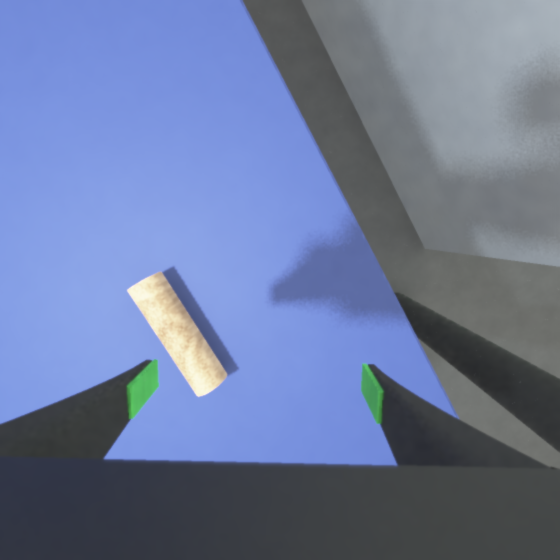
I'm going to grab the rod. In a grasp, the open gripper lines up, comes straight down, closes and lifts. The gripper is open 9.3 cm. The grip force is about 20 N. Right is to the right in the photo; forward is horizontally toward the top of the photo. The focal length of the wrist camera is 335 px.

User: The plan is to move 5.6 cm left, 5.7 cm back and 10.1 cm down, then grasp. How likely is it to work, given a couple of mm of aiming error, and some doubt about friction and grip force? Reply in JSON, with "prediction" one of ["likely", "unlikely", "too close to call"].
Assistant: {"prediction": "unlikely"}
